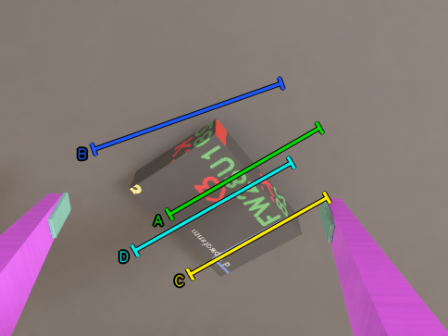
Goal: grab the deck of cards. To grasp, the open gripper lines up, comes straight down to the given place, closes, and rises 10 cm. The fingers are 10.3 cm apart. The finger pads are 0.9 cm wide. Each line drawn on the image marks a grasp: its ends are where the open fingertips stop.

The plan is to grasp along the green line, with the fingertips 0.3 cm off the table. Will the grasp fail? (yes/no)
no
